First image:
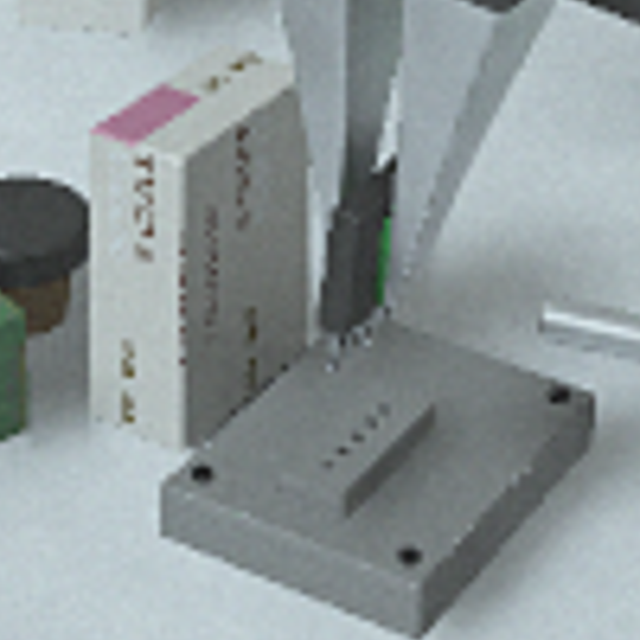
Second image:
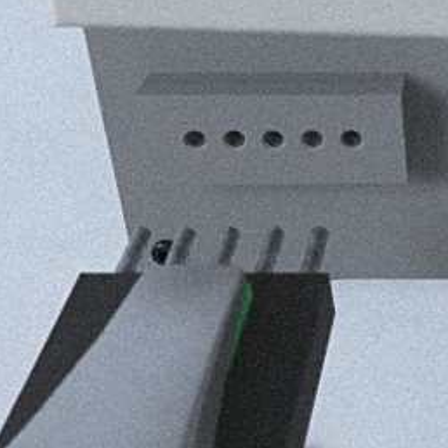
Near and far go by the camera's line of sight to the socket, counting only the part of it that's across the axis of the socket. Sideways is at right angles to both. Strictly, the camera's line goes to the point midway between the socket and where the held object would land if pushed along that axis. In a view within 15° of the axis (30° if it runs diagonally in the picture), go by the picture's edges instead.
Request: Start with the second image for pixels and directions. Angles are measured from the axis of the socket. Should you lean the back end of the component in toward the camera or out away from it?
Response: toward
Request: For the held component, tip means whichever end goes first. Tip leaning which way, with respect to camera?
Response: Toward the camera.
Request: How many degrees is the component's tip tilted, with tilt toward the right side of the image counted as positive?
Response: -3°
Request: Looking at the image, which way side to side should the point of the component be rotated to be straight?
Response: Right
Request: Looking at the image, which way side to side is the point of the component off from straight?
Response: Left
